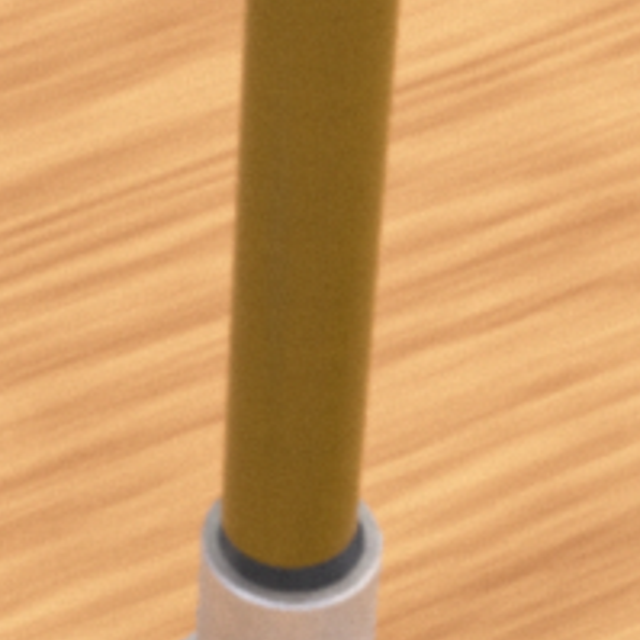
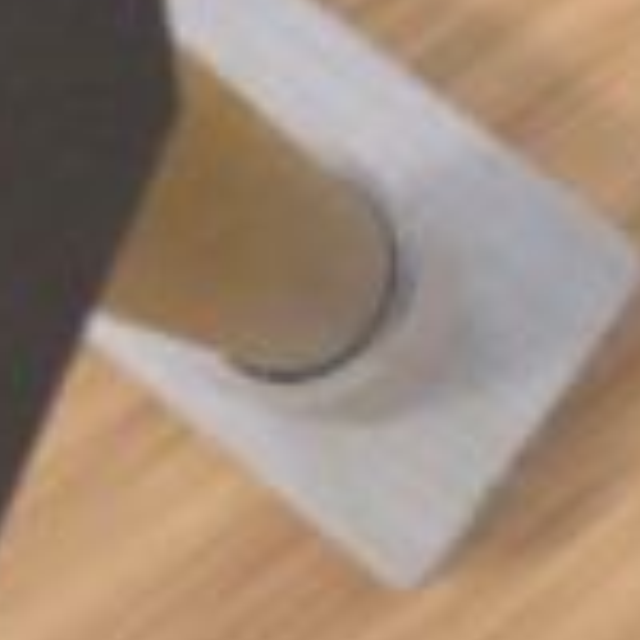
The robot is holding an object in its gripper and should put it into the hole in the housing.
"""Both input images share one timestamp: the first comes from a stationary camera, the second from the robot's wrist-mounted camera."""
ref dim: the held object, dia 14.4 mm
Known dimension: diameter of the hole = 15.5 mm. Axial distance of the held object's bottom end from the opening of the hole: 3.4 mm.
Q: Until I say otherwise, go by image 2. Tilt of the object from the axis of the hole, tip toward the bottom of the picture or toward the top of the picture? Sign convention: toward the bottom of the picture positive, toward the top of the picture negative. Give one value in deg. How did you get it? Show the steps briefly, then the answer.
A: Tip at (292, 269)
30 mm back along its center line: (218, 227)
If it were straight, that would be at (216, 225)
The difference has a component of 1.8 px toward the bottom of the picture
At about 16.35 px/mm, that's 1.8 / 16.35 = 0.1 mm
Its rear end leans asin(0.1 / 30) = 0° that way
=> 0

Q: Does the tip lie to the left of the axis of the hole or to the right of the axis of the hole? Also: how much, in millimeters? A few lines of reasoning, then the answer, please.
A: Tip at (292, 269), hole at (293, 274)
Gap along the axis ≈ 3.4 mm
Pushed straight in, it lands at (299, 273)
Its miss has a component of 5.5 px to the right
Scale that way ≈ 13.4 px/mm
Offset = 5.5 / 13.4 = 0.4 mm
=> 0.4 mm right

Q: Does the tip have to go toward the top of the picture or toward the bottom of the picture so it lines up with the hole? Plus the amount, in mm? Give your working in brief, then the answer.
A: Tip at (292, 269), hole at (293, 274)
Gap along the axis ≈ 3.4 mm
Pushed straight in, it lands at (299, 273)
Its miss has a component of 0.6 px toward the top of the picture
Scale that way ≈ 14.03 px/mm
Offset = 0.6 / 14.03 = 0.0 mm
=> 0.0 mm
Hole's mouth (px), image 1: (291, 537)
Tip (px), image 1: (289, 515)
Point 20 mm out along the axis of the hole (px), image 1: (301, 404)
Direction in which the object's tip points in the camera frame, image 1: [-0.03, 0.75, 0.66]
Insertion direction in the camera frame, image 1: [-0.03, 0.75, 0.66]
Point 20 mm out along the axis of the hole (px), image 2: (246, 247)
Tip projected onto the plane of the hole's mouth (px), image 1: (287, 536)
